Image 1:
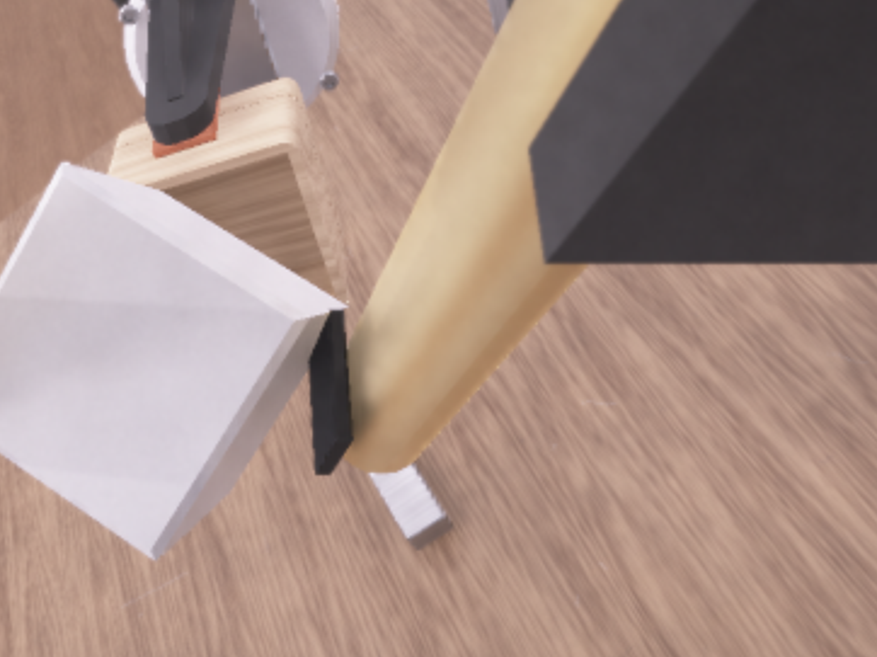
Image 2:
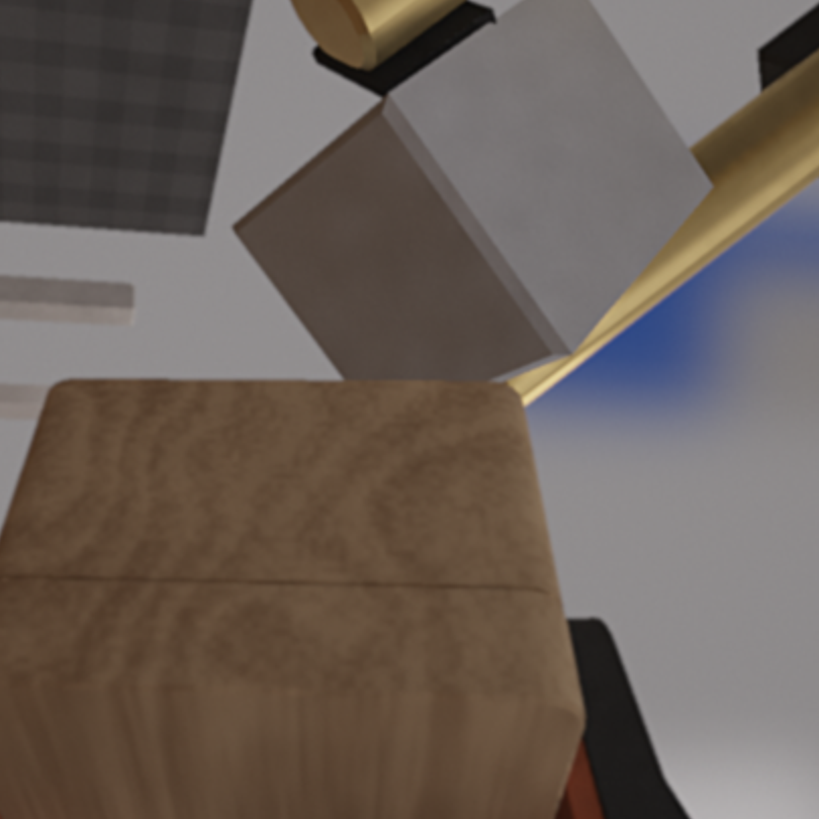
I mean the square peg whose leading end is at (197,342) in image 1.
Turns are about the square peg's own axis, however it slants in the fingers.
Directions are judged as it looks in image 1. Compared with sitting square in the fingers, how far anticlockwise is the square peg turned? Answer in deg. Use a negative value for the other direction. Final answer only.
-31
